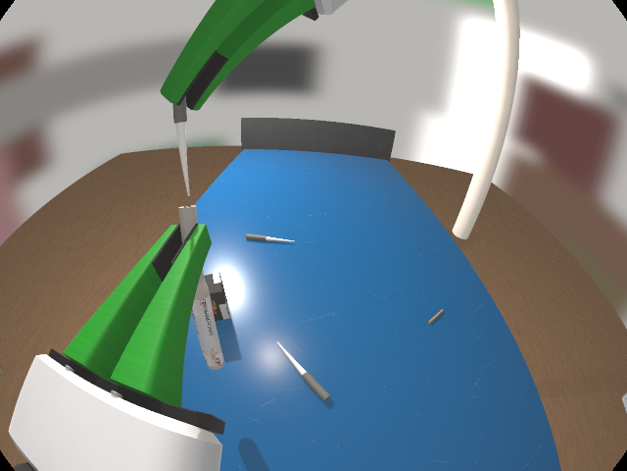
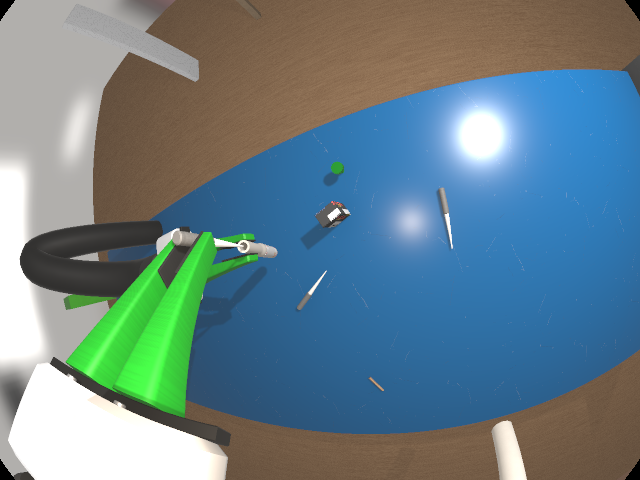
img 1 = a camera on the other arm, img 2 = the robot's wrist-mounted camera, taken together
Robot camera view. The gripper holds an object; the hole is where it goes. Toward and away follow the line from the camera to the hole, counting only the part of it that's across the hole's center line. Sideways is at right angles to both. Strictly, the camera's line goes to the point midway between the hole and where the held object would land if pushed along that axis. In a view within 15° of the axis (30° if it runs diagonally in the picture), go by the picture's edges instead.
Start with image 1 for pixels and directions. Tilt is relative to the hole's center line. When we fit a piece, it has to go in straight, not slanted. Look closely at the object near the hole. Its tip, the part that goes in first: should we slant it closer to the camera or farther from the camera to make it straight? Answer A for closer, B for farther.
A
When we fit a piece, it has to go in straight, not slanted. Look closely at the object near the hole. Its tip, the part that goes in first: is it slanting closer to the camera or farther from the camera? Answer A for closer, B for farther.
B
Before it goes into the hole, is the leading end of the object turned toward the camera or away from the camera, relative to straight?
away
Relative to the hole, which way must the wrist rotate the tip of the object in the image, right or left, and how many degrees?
Left, 7 degrees
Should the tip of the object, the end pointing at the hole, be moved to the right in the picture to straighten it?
No
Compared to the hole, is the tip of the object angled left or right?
Right.
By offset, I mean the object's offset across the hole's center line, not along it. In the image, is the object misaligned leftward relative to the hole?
No
